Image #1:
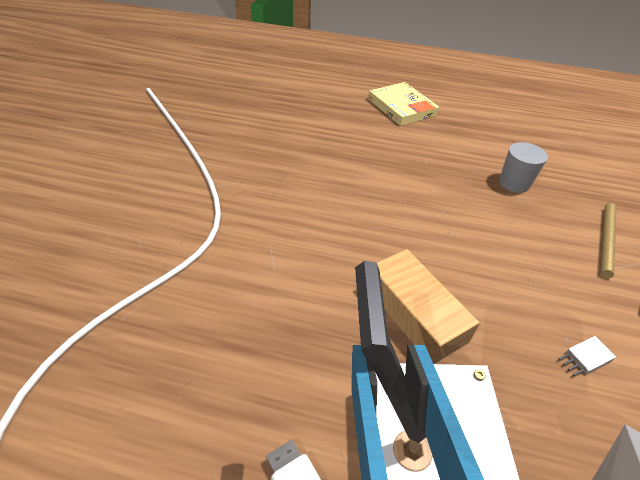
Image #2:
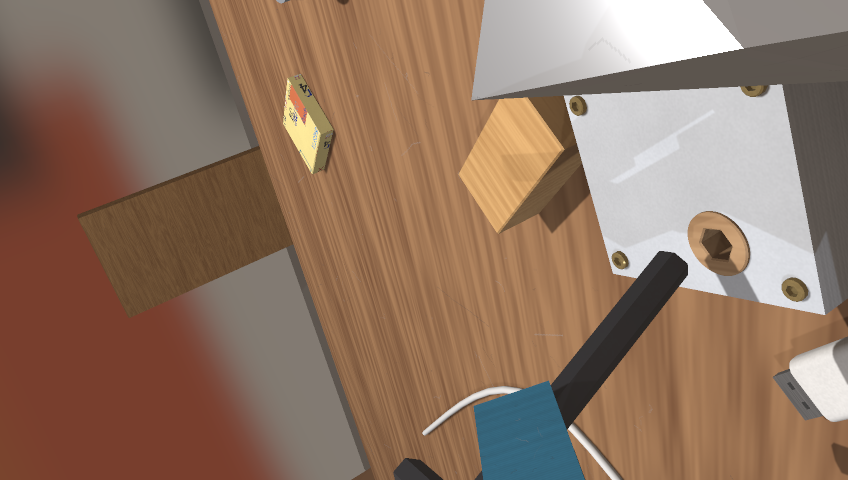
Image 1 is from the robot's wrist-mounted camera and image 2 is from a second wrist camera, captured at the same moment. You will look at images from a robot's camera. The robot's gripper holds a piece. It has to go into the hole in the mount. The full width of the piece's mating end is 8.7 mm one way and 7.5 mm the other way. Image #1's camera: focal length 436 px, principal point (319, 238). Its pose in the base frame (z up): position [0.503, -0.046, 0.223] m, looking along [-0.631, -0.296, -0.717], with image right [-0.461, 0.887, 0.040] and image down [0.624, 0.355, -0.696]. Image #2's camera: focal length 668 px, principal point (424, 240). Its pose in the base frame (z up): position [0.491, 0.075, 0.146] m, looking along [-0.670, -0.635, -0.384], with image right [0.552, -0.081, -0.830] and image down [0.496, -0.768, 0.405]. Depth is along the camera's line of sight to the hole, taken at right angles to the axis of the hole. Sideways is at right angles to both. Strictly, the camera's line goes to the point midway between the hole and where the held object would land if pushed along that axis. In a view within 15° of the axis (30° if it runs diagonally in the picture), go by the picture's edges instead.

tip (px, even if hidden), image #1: (417, 432)
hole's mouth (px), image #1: (413, 449)
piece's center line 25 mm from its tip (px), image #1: (406, 408)
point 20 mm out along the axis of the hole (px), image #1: (423, 431)
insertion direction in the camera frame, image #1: [-0.04, 0.70, 0.72]
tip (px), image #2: (674, 261)
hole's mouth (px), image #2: (715, 245)
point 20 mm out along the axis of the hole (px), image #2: (657, 280)
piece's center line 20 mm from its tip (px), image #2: (625, 323)
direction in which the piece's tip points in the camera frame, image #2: [0.66, -0.70, 0.26]
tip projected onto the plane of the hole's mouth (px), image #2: (704, 243)
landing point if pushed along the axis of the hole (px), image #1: (412, 441)
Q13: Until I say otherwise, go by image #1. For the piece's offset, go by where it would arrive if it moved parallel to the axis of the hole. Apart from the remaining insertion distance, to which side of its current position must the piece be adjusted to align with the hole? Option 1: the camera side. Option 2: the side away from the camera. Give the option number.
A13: 1
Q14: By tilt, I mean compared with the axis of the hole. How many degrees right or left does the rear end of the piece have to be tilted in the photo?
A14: 17° right.
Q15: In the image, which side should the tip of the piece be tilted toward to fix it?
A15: Left
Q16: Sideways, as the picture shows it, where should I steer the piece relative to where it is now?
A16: Further right
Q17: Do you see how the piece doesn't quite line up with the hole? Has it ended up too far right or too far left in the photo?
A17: It's ended up too far left.
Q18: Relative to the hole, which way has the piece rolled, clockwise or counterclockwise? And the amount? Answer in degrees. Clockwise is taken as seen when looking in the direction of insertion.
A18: 0°
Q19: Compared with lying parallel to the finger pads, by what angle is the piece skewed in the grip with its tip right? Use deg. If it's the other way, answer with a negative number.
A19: 19
